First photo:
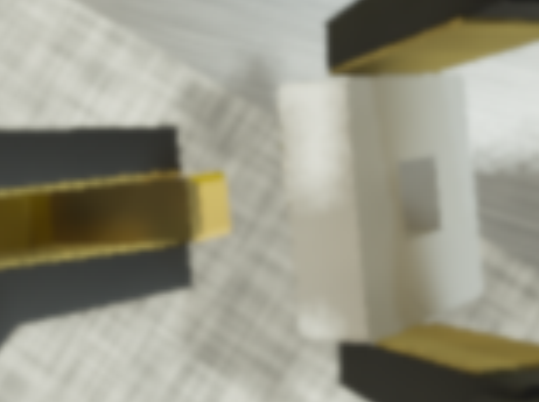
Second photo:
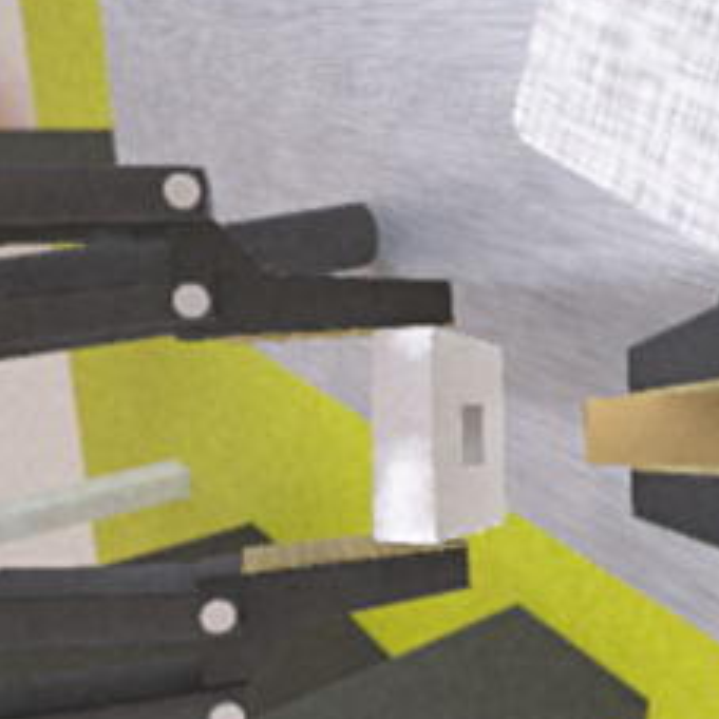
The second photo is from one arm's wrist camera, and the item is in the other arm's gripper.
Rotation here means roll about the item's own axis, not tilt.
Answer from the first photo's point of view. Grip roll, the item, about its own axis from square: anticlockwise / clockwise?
Anticlockwise

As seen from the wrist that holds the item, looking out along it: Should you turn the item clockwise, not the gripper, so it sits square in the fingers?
Yes

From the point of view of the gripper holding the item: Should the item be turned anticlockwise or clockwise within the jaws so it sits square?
Clockwise

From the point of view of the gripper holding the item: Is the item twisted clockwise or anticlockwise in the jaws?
Anticlockwise
